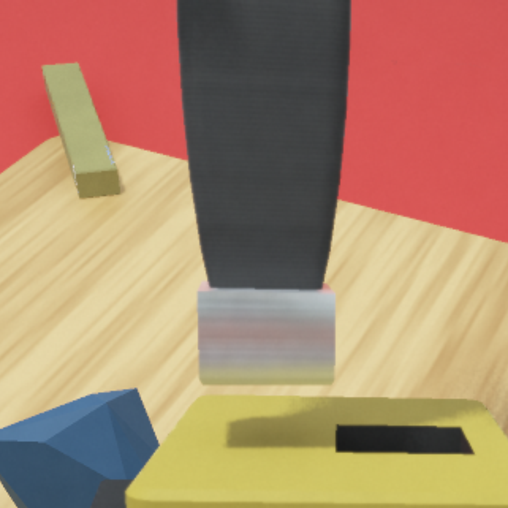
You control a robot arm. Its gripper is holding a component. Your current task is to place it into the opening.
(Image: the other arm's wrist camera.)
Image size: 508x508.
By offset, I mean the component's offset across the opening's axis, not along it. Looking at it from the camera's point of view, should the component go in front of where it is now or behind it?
behind
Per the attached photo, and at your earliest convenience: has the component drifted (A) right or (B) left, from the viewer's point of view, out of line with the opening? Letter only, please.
B
